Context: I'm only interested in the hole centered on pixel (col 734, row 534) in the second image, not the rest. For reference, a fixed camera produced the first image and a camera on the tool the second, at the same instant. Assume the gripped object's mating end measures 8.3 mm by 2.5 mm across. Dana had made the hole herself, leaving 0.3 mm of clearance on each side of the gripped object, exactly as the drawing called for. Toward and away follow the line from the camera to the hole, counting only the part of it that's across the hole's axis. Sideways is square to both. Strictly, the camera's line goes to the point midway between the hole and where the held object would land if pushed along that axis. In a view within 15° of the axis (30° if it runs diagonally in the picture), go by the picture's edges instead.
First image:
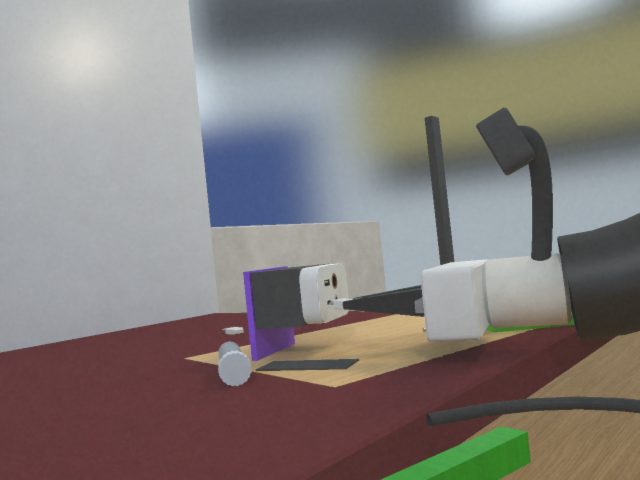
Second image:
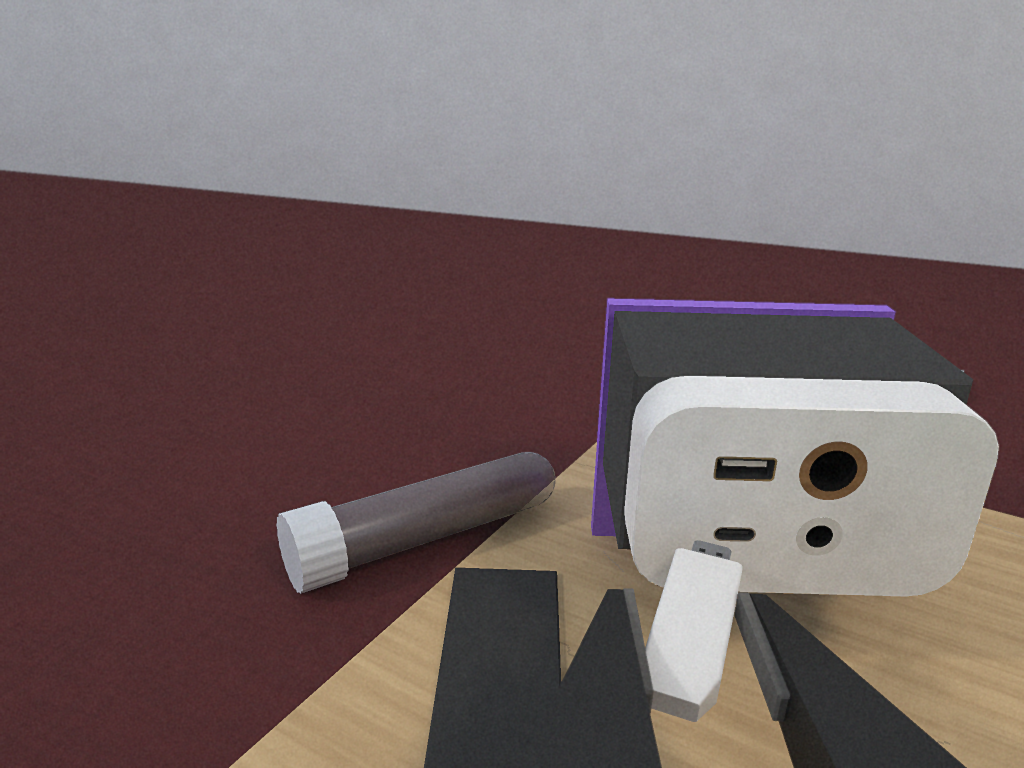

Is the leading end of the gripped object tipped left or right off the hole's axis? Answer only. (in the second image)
right
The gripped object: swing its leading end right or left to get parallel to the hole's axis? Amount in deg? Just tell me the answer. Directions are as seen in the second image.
left, 21 degrees
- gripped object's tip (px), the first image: (332, 302)
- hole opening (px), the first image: (329, 302)
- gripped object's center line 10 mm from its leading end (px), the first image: (341, 303)
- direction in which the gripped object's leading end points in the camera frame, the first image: [-0.75, 0.00, 0.67]
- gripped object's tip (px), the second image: (712, 547)
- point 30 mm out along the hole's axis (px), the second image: (772, 624)
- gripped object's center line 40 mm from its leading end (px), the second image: (677, 685)
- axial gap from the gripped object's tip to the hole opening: 5.1 mm
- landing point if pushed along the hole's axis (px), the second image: (707, 534)
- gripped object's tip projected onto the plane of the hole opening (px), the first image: (326, 303)
